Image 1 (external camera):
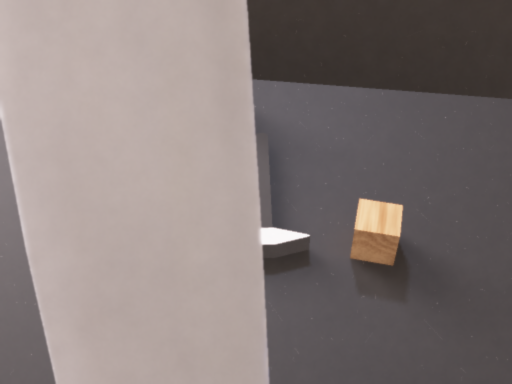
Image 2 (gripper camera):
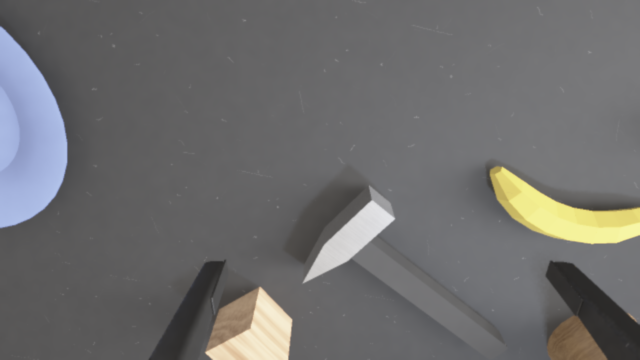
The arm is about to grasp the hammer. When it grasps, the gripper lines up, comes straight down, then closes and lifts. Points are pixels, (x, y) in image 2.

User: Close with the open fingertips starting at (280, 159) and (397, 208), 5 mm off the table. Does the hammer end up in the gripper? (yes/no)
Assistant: yes
